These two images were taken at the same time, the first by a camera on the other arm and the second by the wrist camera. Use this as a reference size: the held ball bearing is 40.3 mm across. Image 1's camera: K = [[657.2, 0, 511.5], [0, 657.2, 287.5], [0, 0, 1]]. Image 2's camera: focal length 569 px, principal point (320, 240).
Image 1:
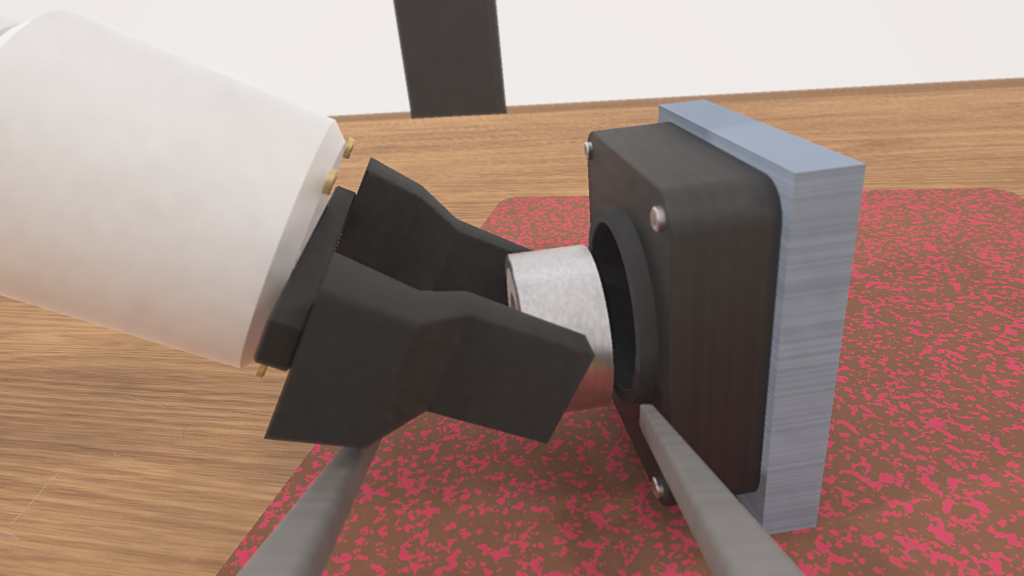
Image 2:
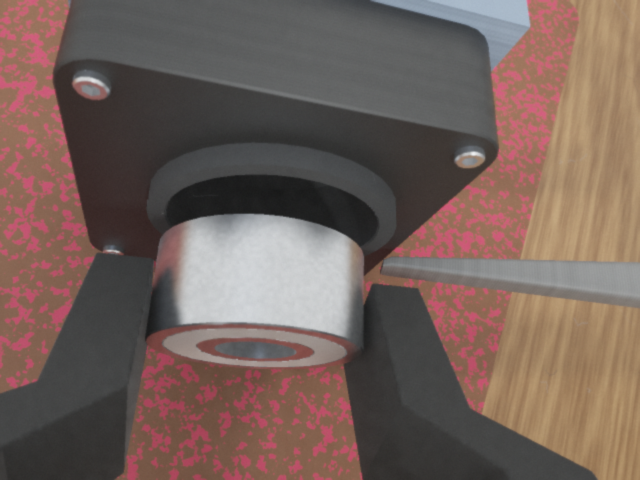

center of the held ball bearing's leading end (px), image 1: (592, 325)
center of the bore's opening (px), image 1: (610, 306)
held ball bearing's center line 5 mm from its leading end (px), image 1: (572, 328)
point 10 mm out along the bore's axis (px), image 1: (570, 311)
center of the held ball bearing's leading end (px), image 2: (262, 257)
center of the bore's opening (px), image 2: (273, 226)
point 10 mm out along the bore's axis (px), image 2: (269, 274)
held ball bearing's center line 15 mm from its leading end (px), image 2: (257, 330)
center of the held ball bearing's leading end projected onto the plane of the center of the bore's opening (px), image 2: (264, 235)
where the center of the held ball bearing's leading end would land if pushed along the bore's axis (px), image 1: (610, 322)
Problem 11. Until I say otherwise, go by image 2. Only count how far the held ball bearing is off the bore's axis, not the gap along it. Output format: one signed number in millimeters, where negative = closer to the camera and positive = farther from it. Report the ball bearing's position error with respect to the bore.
5
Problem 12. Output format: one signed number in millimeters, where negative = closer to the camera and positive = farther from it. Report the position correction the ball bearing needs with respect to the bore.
-5
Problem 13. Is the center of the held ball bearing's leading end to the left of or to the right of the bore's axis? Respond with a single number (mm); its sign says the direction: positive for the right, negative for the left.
-2
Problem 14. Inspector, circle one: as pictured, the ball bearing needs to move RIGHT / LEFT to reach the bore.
Right
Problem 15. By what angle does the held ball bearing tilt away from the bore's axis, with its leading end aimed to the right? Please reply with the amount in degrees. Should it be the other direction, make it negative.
0.0
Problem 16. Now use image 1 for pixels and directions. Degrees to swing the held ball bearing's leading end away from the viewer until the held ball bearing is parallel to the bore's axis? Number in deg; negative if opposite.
0.0
